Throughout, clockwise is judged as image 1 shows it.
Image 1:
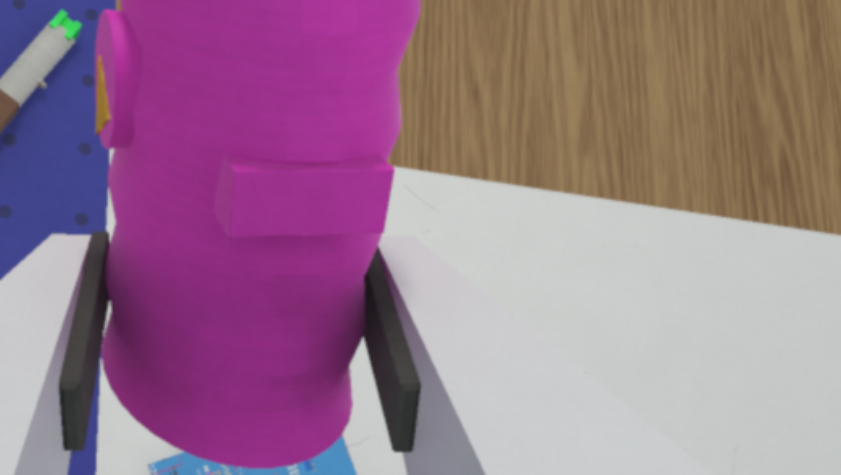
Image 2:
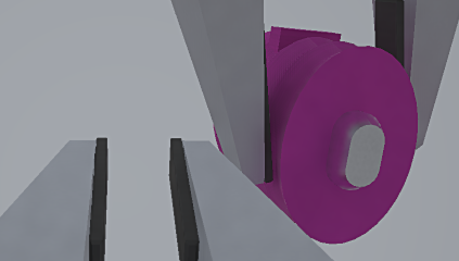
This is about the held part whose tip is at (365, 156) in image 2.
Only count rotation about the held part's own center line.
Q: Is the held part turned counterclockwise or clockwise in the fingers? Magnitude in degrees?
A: Counterclockwise, 13 deg
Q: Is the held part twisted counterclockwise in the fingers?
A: Yes
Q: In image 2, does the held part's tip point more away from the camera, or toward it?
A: Toward
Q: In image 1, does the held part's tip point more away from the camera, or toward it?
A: Away
